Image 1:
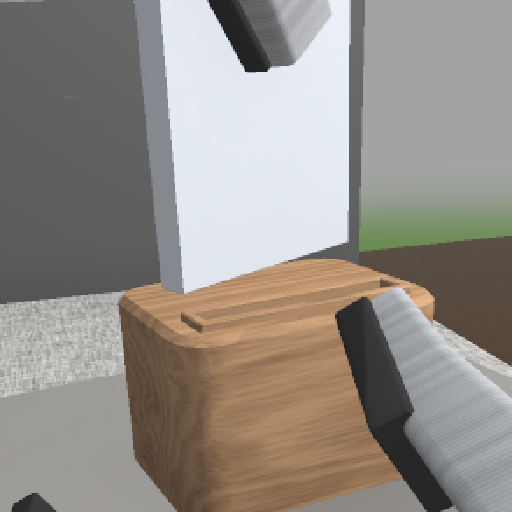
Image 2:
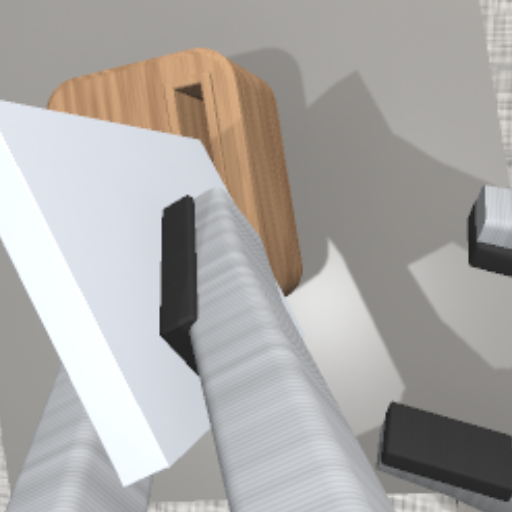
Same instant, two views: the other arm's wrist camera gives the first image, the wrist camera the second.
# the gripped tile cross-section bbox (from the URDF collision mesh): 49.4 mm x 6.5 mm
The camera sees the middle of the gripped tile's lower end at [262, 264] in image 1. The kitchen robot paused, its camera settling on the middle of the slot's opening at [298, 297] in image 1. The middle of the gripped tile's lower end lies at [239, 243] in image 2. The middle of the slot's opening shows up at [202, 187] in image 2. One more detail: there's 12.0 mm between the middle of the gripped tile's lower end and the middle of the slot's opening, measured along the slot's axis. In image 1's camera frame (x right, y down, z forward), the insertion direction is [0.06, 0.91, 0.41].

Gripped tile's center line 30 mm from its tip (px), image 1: [255, 110]
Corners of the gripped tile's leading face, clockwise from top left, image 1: [161, 289], [325, 239], [348, 242], [184, 294]
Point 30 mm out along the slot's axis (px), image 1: [297, 162]
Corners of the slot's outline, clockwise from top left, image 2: [172, 89], [200, 83], [232, 288], [204, 291]
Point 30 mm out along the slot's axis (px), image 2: [157, 185]
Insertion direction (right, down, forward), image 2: [0.34, -0.03, 0.94]
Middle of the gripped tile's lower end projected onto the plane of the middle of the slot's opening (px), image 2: [253, 240]
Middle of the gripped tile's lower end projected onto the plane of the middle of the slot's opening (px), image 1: [263, 319]
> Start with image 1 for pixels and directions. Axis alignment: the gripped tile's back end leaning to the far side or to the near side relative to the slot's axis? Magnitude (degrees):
Near side, 1°
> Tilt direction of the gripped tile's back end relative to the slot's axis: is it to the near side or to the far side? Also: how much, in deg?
Near side, 1°
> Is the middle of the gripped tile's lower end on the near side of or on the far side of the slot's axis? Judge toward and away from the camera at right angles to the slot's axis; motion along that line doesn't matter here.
Near side
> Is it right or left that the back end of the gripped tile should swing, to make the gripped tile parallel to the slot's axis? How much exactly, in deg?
Right, 1°
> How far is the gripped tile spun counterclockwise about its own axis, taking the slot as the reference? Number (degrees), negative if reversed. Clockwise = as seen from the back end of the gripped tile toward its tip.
20
